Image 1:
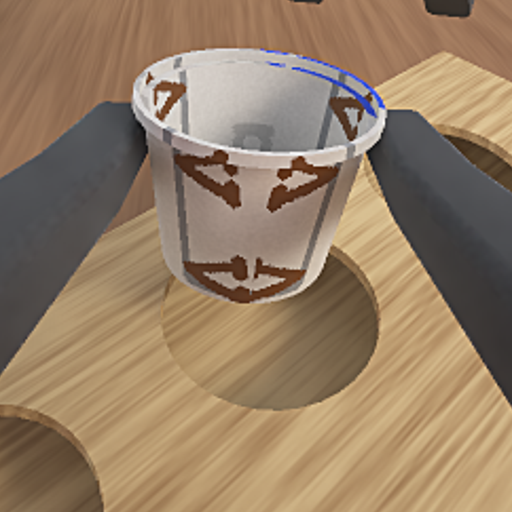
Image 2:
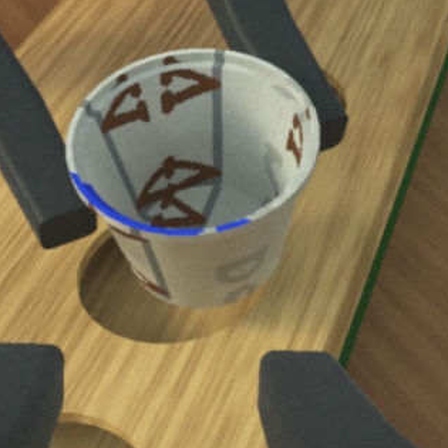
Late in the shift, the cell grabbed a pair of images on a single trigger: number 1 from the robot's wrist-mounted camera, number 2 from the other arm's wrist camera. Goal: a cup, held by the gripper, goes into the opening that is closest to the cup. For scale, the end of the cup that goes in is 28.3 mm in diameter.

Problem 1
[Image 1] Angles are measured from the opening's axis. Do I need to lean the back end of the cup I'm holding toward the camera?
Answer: Yes.
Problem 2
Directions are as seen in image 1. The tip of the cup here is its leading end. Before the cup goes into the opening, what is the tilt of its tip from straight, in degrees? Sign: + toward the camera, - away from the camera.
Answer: +9°
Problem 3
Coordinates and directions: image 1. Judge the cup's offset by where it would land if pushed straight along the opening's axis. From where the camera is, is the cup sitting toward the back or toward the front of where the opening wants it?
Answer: back
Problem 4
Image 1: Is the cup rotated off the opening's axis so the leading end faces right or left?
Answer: left
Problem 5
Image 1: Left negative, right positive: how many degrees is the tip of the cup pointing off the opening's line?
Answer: -2°
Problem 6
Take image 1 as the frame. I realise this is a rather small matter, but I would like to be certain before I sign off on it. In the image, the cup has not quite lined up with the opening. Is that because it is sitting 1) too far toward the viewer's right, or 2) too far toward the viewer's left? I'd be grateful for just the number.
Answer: 2
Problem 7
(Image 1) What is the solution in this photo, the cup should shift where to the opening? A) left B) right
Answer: B
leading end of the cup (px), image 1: [244, 246]
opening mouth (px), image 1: [271, 305]
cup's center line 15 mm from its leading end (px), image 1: [252, 171]
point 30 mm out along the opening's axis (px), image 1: [283, 169]
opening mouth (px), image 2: [173, 267]
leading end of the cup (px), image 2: [205, 243]
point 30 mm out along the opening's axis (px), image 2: [151, 145]
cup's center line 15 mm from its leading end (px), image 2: [198, 191]
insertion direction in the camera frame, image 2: [0.11, 0.73, 0.67]
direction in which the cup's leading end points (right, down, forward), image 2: [0.08, 0.61, 0.79]
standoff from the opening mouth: 8.2 mm
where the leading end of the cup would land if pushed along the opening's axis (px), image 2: [209, 274]
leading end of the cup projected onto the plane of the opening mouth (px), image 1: [242, 279]
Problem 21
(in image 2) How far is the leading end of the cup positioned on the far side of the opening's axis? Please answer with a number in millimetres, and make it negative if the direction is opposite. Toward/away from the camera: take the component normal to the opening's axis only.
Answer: -3.4
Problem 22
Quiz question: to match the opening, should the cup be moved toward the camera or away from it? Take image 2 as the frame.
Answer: Away from it
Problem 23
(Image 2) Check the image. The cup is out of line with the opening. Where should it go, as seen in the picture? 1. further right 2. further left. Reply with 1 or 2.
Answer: 2
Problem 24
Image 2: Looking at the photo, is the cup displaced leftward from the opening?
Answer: No
